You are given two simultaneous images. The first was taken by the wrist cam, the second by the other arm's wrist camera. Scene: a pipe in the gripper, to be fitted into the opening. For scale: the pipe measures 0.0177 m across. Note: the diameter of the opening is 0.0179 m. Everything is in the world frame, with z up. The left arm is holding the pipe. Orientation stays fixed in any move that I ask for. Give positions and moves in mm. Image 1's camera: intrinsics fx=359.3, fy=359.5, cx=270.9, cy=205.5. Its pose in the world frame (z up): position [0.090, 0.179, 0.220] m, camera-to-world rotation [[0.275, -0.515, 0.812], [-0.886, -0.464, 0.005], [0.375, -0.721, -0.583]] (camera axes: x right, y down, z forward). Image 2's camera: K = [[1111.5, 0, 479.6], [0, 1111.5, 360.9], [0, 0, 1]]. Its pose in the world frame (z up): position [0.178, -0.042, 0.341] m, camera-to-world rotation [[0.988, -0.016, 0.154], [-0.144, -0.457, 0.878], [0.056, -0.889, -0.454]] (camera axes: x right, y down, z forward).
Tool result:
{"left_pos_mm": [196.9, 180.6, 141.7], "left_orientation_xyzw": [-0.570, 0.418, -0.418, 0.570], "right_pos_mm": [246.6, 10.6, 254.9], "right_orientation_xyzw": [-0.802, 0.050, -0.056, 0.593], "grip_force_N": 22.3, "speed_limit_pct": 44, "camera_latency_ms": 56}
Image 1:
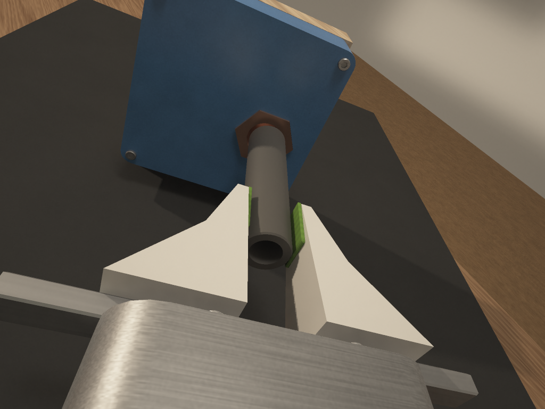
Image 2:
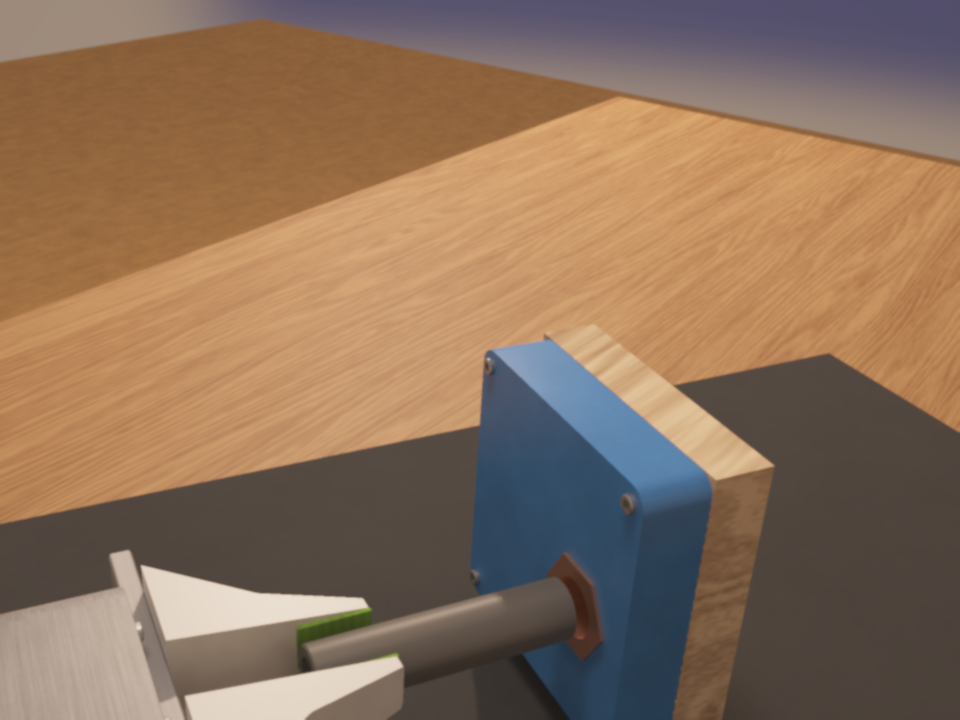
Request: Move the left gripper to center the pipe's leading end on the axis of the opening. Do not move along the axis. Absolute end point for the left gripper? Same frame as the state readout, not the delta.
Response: [196.7, 181.3, 140.2]
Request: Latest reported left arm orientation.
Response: [-0.570, 0.418, -0.418, 0.570]
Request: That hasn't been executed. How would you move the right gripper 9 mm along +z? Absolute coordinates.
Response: [246.6, 10.6, 263.9]
